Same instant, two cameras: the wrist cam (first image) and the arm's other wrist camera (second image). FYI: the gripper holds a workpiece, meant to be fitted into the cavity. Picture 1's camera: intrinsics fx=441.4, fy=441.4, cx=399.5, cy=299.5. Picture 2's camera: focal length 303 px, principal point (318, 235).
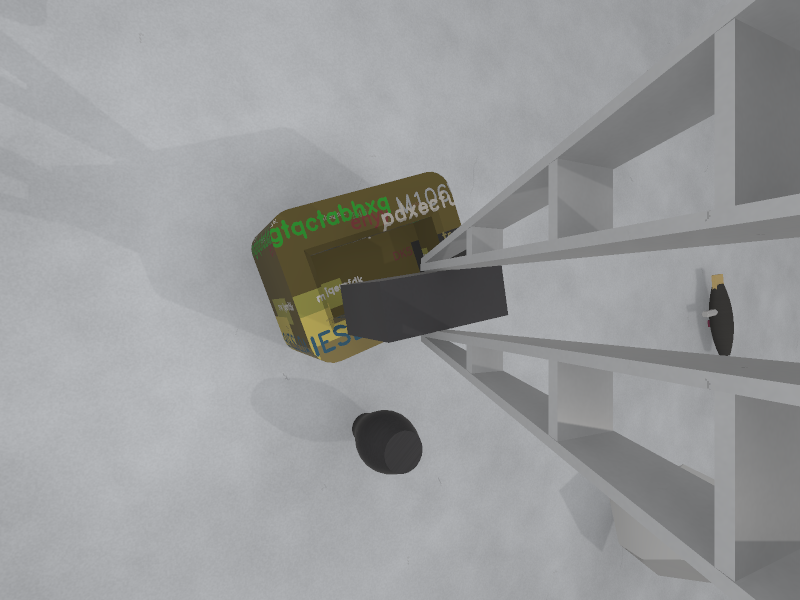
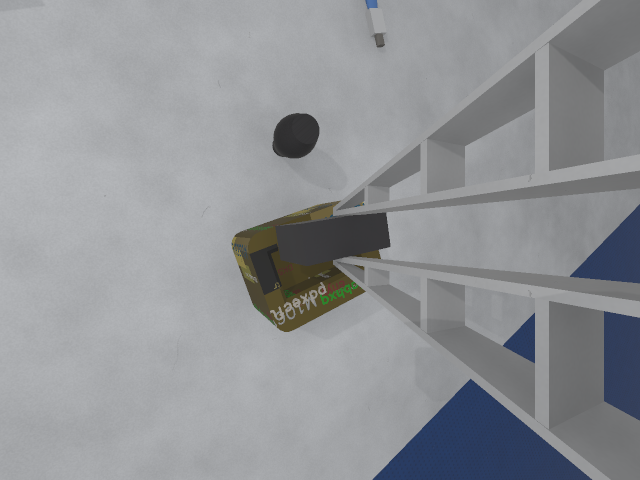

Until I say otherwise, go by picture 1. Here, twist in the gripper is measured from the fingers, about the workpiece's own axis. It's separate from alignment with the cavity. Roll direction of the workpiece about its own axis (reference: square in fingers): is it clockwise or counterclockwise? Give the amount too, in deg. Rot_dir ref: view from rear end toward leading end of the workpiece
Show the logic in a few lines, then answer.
Across its leading end, its midline runs from (395, 276) to (402, 323)
Square in the fingers, that would run from (399, 276) to (399, 323)
So it's rolled about 10° counterclockwise
Answer: counterclockwise, 10°

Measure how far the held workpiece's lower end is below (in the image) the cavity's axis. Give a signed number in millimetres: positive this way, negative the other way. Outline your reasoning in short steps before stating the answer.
Leading end at (399, 299), cavity at (388, 266)
Gap along the axis ≈ 0.4 mm
Pushed straight in, it lands at (398, 299)
Its miss has a component of 34.3 px toward the bottom of the picture
Scale that way ≈ 2.98 px/mm
Offset = 34.3 / 2.98 = 11.5 mm
Answer: 11.5

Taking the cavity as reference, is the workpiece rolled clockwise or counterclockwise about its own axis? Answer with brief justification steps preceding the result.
Across its leading end, its midline runs from (395, 276) to (402, 323)
Matched to the cavity, that would run from (391, 277) to (406, 321)
So it's rolled about 10° clockwise
Answer: clockwise

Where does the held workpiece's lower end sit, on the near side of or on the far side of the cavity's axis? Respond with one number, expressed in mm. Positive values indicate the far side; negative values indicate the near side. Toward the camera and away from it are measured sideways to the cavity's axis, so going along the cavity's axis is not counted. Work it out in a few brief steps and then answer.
Picture 1: leading end at (399, 299), cavity at (388, 266)
Picture 2: leading end at (316, 236), cavity at (322, 258)
Let g be the gap along the axis, d the offset away from picture 1's camera, and s the offset downward in picture 1
s ≈ 11.5 mm
In picture 1 it looks 1.3 mm out along the axis: 0.43 g + 0.9 d - 0.08 s = 1.3
In picture 2 it looks -5.0 mm out along the axis: 0.46 g - 0.84 d - 0.28 s = -5.0
Solving: g = 0.3 mm, d = 2.3 mm
Answer: 2.3

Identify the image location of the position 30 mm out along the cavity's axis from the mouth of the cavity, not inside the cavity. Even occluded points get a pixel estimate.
(434, 257)

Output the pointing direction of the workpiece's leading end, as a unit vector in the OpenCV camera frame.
[-0.45, 0.00, 0.89]

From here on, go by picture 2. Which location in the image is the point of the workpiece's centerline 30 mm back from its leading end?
(348, 236)

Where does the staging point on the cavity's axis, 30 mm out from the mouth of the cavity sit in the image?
(355, 264)

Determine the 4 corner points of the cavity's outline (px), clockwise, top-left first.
(272, 254), (353, 221), (365, 262), (287, 299)

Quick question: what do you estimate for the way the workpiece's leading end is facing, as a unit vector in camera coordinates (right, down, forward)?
[-0.44, 0.00, 0.90]

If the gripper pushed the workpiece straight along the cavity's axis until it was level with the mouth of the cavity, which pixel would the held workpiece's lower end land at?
(315, 236)
